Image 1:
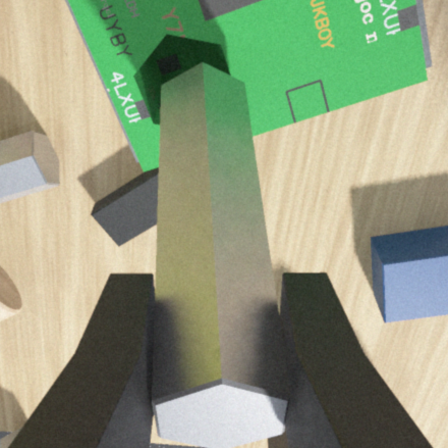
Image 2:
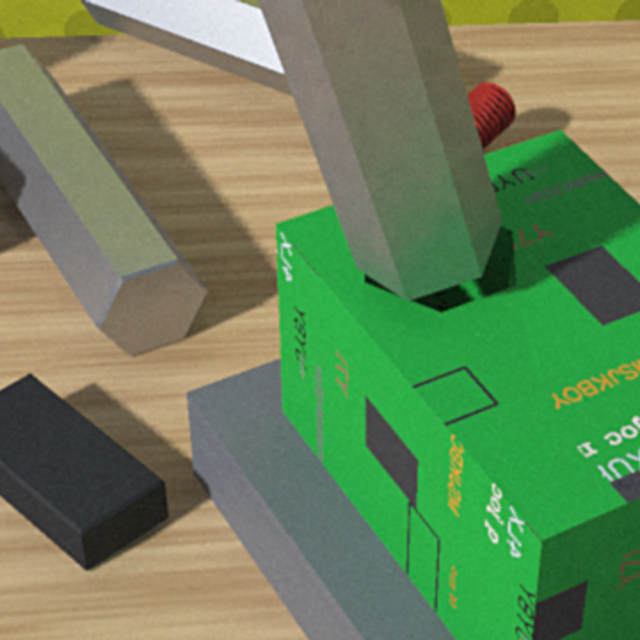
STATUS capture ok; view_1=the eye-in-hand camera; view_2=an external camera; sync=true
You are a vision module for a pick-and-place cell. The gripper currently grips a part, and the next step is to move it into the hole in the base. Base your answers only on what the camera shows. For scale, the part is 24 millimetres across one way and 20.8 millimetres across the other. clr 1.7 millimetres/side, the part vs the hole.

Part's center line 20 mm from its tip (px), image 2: (400, 153)
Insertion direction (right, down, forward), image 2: [-0.05, 0.71, 0.70]
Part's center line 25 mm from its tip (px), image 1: (206, 166)
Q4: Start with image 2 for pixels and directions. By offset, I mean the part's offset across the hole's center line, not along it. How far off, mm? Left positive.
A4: 1.6 mm
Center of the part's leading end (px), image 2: (430, 247)
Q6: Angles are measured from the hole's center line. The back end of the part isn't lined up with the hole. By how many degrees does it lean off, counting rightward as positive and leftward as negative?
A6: -15°
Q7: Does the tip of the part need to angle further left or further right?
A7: Further left
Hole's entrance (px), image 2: (440, 256)
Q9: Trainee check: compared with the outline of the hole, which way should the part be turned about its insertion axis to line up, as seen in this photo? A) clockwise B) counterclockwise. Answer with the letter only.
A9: B
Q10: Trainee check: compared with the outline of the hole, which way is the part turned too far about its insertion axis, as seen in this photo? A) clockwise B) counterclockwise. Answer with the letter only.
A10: A
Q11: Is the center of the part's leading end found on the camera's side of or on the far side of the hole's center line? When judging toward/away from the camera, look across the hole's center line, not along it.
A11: Camera's side
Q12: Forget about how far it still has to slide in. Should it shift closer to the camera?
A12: No
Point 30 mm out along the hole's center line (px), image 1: (179, 126)
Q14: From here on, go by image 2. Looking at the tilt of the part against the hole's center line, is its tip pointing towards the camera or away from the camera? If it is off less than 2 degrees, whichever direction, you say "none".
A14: Away
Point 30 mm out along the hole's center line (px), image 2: (446, 101)
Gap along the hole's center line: 6.0 mm
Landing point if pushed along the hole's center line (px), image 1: (203, 95)
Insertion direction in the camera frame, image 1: [0.03, -0.52, 0.85]
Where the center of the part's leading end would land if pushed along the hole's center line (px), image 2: (429, 276)
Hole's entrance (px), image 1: (185, 85)
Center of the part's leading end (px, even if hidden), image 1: (203, 103)
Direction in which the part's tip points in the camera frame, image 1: [-0.02, -0.73, 0.68]
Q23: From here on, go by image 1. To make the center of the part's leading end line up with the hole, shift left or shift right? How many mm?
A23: 5.0 mm left
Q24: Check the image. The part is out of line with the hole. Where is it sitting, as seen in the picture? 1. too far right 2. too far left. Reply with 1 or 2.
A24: 1
